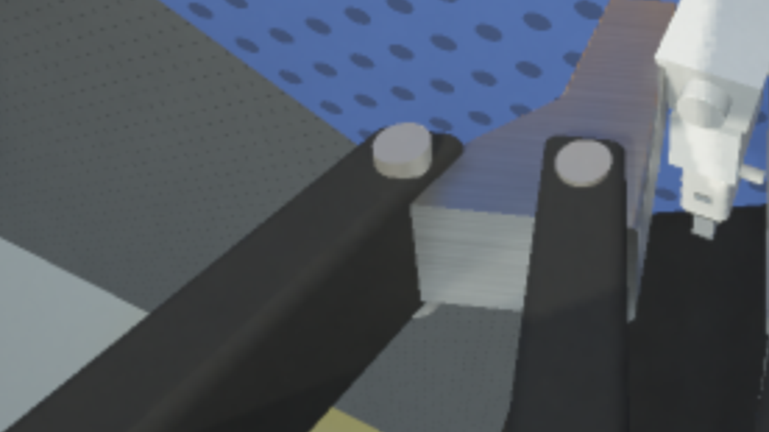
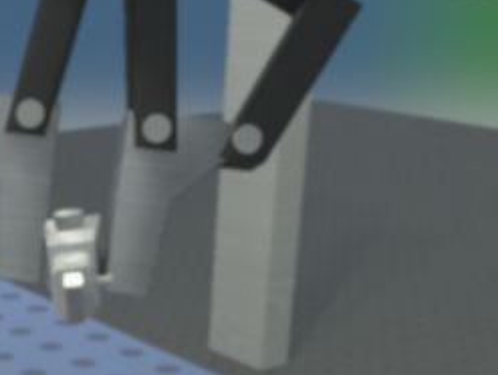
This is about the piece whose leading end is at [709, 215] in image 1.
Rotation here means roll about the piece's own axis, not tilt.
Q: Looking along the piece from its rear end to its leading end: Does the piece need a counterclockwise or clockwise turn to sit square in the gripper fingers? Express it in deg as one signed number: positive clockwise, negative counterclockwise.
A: -14
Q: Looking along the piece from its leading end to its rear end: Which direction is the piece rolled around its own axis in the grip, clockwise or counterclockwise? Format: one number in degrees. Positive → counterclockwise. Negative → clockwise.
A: 14
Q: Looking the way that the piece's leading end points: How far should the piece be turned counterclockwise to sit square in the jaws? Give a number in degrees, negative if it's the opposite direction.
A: 14
